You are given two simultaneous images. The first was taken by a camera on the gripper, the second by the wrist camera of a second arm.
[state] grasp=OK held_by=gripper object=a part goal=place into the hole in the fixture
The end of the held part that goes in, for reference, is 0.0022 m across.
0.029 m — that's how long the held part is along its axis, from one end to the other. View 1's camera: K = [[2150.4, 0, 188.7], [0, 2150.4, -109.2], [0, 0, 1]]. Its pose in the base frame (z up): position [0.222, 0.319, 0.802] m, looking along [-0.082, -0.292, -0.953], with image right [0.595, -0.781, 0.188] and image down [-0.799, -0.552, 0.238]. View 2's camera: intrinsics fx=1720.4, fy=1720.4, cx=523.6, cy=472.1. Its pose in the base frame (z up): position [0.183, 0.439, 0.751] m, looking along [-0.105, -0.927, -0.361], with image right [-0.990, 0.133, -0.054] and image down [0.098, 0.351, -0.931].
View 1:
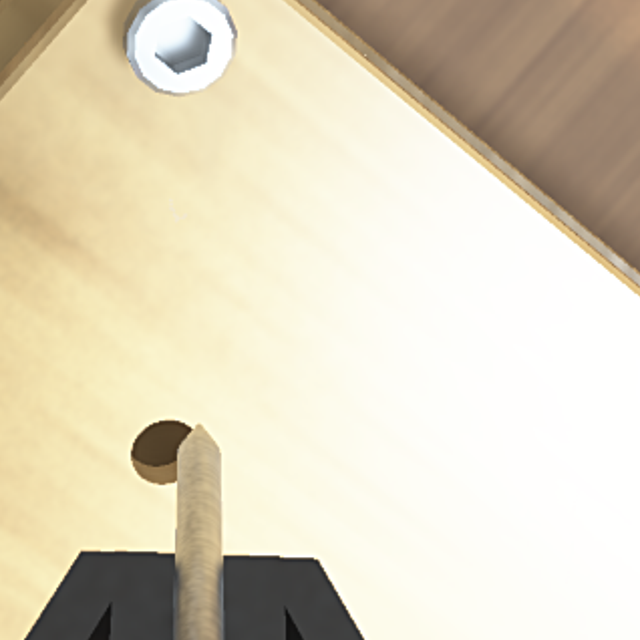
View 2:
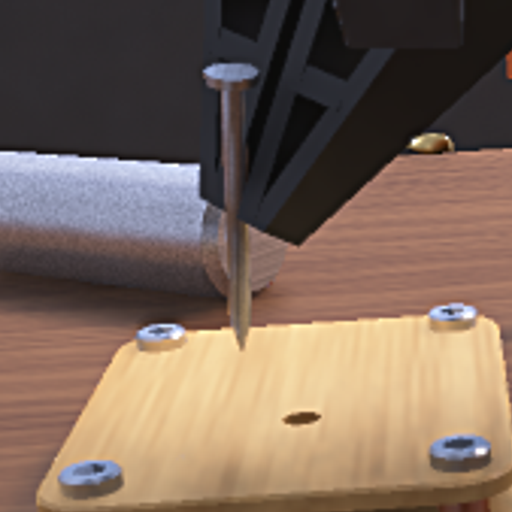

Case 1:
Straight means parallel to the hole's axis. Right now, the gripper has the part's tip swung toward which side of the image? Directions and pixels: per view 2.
Left

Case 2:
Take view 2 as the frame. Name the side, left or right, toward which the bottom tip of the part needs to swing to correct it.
right

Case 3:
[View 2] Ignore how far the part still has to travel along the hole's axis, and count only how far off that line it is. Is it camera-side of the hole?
Yes.

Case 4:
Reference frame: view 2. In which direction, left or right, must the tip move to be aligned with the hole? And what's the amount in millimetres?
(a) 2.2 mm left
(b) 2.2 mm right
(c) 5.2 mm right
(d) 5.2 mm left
c

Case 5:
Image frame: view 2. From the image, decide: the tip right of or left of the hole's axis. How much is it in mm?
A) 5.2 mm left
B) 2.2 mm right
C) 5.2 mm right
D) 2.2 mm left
A

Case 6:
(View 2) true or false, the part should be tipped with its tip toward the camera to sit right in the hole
true

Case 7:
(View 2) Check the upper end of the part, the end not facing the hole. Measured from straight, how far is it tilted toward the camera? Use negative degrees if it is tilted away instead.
11°
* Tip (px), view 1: (199, 426)
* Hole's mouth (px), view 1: (165, 452)
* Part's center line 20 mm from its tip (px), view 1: (198, 632)
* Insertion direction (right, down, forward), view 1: [-0.19, -0.24, 0.95]
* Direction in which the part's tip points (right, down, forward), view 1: [0.01, -0.20, 0.98]
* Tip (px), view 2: (242, 350)
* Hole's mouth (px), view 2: (301, 418)
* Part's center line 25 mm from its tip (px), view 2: (233, 109)
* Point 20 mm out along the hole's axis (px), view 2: (281, 230)
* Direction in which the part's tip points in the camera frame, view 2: [-0.05, 0.86, 0.51]
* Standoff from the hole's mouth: 9.0 mm
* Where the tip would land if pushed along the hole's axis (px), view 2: (252, 435)
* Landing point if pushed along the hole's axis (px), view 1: (168, 349)
